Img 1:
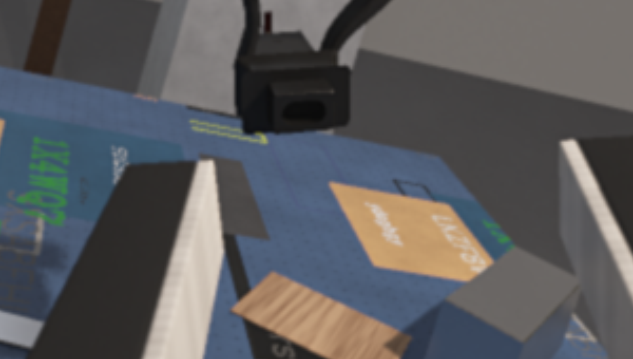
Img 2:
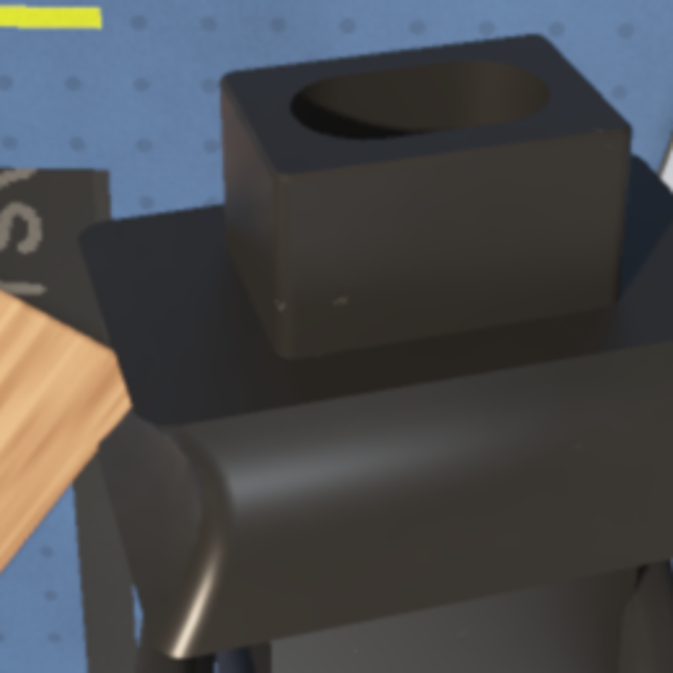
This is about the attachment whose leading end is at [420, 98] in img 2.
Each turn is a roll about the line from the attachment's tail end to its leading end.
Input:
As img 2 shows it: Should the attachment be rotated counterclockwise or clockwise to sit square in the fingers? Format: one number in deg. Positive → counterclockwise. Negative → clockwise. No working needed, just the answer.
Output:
-16.2
